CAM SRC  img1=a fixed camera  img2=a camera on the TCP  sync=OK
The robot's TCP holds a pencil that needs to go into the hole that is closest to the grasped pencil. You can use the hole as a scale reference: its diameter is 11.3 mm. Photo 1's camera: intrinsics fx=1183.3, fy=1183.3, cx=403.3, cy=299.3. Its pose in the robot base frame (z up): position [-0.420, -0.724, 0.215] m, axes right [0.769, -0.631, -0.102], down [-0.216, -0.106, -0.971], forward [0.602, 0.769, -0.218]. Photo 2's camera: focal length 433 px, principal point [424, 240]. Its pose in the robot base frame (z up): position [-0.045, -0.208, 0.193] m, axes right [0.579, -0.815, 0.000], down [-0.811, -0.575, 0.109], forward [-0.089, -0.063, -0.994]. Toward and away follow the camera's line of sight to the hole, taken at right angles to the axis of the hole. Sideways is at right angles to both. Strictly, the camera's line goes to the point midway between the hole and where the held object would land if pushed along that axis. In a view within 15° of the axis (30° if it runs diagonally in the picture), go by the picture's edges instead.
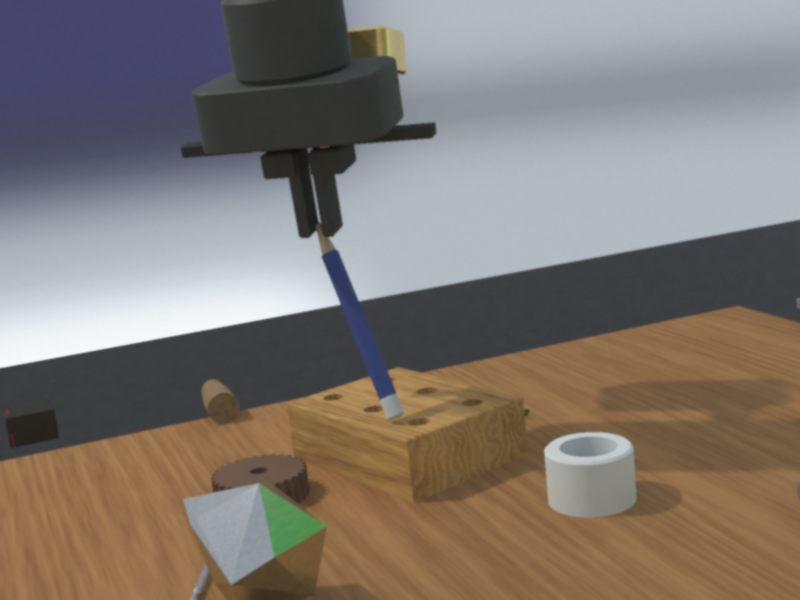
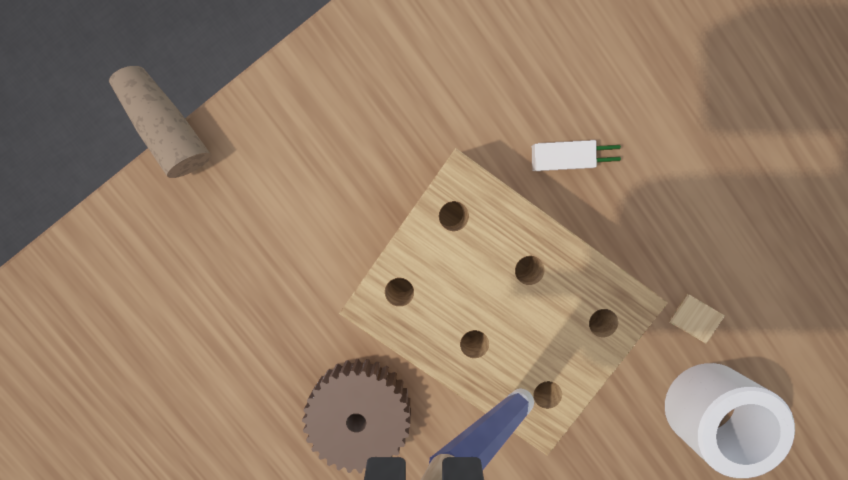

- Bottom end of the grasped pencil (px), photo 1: [396, 417]
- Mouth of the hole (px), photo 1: [418, 421]
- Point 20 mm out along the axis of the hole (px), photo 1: [414, 382]
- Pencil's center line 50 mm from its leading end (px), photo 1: [358, 323]
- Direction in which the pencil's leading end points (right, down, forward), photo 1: [0.38, 0.91, -0.16]
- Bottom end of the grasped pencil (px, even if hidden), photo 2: [522, 400]
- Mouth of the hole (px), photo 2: [547, 395]
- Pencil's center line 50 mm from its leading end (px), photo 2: [491, 430]
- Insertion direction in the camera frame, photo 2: [0.00, -0.11, 0.99]
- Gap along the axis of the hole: 2.7 mm
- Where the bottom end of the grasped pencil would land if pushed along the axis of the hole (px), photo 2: [520, 397]
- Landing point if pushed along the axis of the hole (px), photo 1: [397, 422]

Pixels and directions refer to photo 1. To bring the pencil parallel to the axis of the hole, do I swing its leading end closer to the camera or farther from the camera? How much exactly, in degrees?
Farther, 23 deg

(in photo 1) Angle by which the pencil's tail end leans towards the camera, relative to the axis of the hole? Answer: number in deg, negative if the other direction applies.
-23

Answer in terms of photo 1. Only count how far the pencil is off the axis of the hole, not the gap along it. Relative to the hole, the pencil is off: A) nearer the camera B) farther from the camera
B

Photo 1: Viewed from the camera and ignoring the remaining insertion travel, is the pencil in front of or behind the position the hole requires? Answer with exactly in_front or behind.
behind

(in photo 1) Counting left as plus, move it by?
-10.4 mm

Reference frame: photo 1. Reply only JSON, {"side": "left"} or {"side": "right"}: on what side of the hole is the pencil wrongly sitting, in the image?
{"side": "left"}

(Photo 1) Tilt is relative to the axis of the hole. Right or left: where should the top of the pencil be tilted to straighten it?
right

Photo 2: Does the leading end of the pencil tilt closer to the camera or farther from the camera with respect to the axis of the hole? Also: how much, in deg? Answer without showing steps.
Farther, 25 deg
